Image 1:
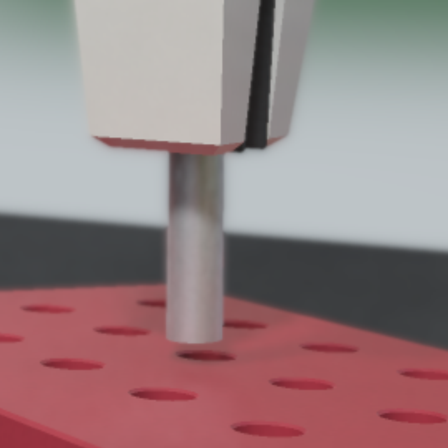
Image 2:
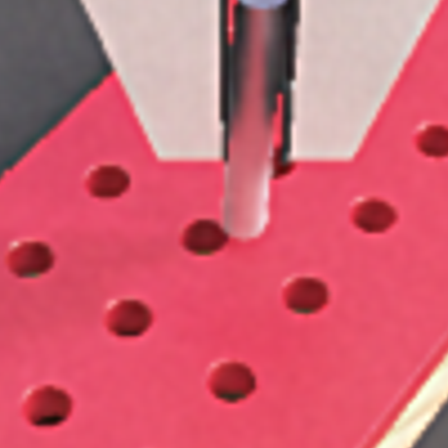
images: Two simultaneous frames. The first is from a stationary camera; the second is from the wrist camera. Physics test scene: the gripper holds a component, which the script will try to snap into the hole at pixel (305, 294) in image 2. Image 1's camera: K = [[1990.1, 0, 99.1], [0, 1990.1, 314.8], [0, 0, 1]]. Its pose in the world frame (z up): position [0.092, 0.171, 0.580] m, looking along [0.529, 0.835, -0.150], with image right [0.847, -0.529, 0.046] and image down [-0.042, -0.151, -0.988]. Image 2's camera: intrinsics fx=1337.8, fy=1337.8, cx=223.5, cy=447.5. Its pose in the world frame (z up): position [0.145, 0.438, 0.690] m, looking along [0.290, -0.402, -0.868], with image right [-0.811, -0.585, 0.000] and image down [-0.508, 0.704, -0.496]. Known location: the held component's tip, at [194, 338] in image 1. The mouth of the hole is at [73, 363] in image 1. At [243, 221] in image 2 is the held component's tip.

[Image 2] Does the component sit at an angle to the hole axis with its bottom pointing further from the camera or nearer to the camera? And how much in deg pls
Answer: Further, 2°

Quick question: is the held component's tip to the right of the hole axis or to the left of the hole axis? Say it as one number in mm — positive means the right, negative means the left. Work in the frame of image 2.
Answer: -8.9

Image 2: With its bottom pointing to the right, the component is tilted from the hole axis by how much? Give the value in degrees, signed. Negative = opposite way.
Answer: -2

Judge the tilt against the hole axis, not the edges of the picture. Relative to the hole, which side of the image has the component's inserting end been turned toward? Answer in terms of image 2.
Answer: Left

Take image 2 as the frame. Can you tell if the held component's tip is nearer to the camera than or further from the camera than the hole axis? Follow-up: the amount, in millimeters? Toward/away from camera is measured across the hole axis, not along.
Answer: Further, 9.8 mm

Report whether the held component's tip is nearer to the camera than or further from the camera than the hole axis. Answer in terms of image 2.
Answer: Further
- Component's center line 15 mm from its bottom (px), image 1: [196, 197]
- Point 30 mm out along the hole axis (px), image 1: [85, 74]
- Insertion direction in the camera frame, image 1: [-0.05, 0.99, 0.15]
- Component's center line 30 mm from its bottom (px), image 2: [256, 62]
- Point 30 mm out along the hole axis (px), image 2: [318, 139]
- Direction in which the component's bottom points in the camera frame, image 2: [-0.04, 0.47, 0.88]
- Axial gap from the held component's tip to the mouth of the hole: 2.7 mm
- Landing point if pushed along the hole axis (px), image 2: [243, 233]
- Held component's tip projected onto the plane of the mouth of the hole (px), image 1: [192, 363]

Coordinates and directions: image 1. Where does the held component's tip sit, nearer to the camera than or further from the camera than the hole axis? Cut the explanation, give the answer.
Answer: Further

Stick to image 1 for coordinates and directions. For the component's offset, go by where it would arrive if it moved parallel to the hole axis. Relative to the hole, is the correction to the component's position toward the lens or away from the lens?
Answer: Toward the lens
